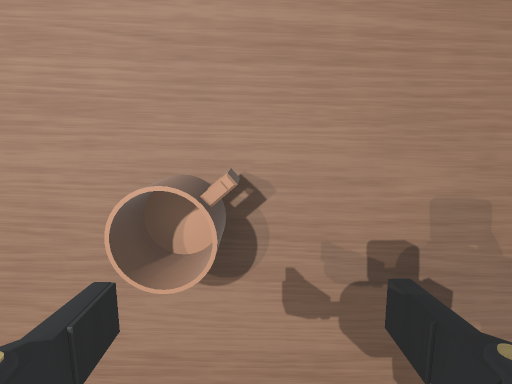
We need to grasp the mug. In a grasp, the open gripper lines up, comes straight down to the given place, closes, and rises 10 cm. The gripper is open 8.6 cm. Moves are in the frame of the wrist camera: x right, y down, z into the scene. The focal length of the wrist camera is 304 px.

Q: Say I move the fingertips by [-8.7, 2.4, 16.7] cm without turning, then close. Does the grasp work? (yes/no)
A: no
